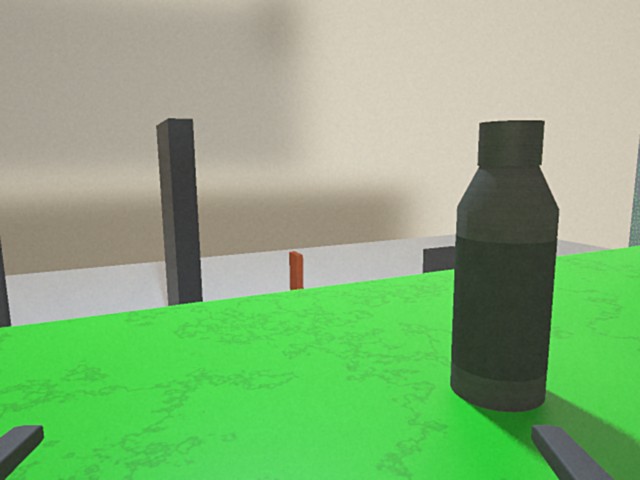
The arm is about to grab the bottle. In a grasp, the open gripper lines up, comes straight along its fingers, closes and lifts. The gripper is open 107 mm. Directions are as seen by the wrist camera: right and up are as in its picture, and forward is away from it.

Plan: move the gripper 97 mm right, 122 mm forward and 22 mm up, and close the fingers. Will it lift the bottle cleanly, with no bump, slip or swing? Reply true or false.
true

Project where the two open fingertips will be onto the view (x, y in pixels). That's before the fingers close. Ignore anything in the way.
[395, 282] and [623, 281]

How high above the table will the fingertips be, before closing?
57 mm
